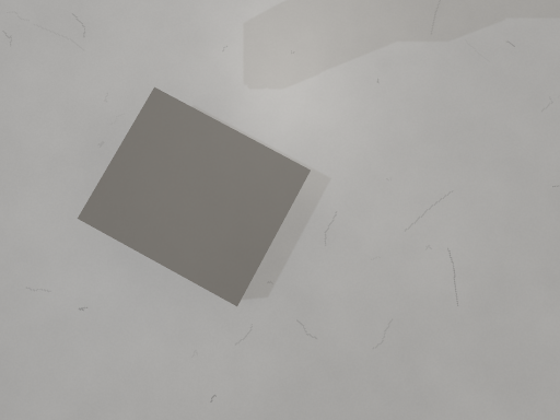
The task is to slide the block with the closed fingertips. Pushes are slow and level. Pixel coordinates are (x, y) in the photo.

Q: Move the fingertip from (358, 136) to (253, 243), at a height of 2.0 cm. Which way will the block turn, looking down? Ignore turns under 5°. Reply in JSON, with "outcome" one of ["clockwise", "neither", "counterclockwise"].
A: {"outcome": "clockwise"}
